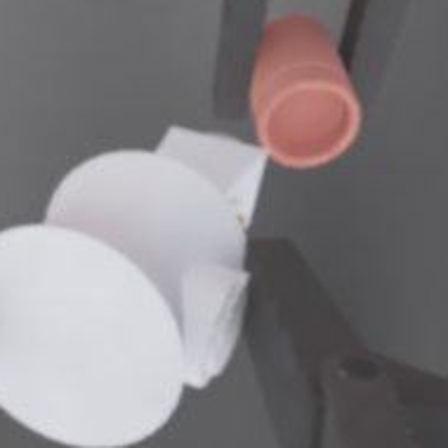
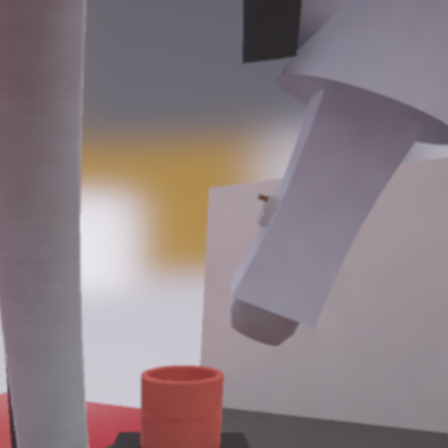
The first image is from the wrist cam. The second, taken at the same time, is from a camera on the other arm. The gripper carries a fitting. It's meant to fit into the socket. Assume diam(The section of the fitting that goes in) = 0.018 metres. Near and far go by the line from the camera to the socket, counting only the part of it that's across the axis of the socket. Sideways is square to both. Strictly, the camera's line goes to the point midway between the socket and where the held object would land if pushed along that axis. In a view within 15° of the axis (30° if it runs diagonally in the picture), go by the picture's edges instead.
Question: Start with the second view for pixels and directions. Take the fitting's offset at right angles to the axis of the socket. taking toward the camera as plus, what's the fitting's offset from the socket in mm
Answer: -8.3 mm
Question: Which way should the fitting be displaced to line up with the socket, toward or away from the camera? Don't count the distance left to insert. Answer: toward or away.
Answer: toward
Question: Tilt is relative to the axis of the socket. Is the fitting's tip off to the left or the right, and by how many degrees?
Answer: The left, 22°
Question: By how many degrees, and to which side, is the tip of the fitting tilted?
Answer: 22° to the left
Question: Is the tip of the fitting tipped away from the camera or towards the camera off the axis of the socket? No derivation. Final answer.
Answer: away
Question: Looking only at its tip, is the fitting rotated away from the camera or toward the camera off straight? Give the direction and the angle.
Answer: Away from the camera, 6°
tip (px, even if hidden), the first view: (220, 164)
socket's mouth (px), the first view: (308, 125)
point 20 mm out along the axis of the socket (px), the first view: (320, 168)
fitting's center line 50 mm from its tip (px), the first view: (142, 251)
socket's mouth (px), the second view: (181, 373)
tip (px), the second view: (255, 334)
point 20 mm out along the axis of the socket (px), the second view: (183, 293)
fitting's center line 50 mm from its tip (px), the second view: (362, 116)
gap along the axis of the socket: 8.7 mm
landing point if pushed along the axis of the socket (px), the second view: (252, 367)
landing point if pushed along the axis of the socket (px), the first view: (218, 146)
